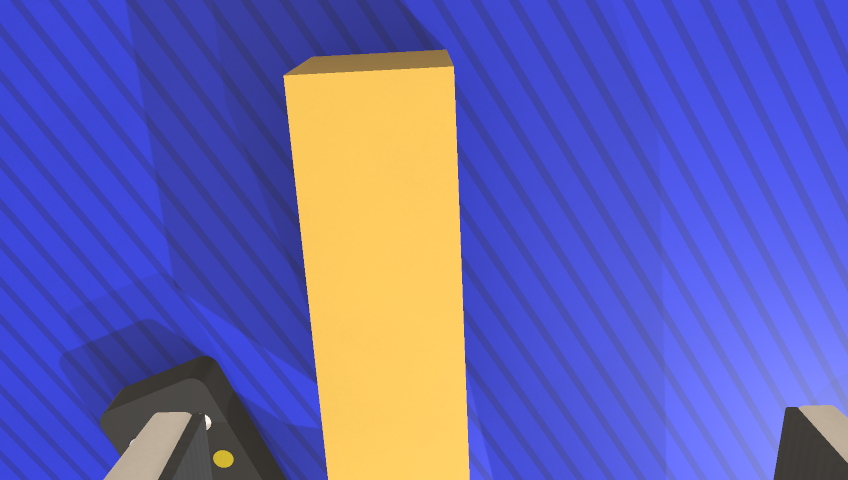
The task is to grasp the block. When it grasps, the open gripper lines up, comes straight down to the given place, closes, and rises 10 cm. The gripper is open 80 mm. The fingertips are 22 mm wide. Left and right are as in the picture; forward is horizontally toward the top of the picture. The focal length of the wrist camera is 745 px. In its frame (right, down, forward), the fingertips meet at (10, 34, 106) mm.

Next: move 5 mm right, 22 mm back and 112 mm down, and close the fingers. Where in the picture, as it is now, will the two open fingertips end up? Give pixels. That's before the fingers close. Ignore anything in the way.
(336, 302) and (607, 300)

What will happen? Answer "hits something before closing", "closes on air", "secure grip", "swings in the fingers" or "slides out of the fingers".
hits something before closing
